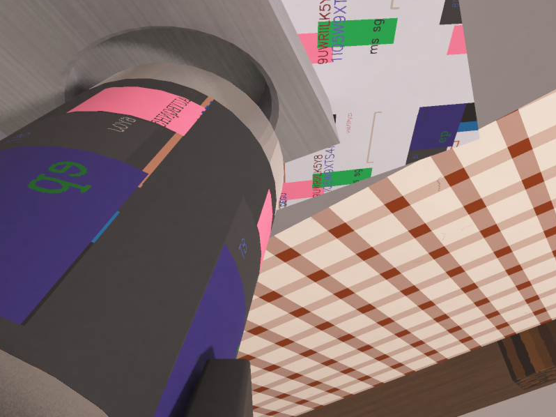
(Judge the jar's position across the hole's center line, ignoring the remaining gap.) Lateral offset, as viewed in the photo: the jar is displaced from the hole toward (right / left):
Right
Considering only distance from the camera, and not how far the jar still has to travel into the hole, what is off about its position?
It is too close to the camera
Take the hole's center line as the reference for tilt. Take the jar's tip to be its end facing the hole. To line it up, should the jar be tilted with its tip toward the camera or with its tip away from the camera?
Tilt it 23° with its tip toward the camera.
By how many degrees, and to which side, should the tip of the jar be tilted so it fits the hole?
17° to the left
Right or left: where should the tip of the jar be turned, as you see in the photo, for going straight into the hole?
left
